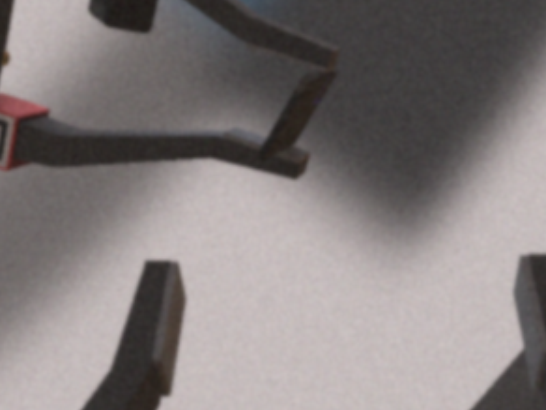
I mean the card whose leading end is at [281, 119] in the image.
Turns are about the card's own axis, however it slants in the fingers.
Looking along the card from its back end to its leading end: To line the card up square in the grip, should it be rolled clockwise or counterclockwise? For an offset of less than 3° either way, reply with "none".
clockwise
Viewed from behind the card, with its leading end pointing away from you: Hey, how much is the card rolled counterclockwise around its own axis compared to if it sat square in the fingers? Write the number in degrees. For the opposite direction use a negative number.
15
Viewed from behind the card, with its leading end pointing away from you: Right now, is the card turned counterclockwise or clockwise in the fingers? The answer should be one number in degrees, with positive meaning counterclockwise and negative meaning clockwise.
15
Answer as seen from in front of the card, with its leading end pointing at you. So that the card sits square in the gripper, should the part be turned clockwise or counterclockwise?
counterclockwise
